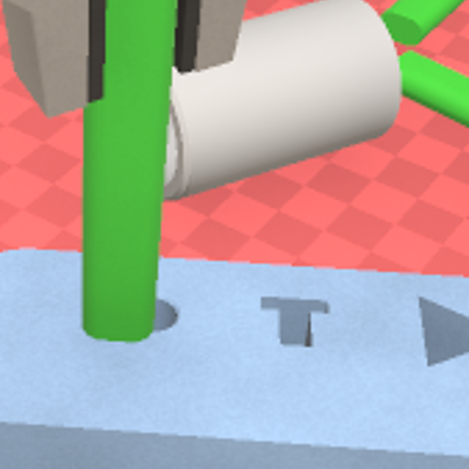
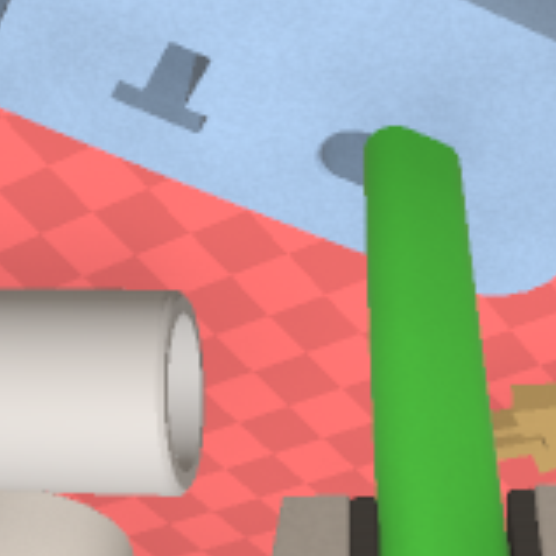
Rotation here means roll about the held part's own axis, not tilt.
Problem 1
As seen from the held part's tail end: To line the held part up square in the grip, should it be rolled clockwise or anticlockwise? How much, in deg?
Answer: 30.7° anticlockwise
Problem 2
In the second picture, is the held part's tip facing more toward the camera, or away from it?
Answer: Away
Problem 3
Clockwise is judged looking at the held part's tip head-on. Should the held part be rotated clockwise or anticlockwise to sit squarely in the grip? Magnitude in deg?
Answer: 30.7° clockwise
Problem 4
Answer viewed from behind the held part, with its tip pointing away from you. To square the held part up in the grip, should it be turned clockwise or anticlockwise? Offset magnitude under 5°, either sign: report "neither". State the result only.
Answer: Anticlockwise
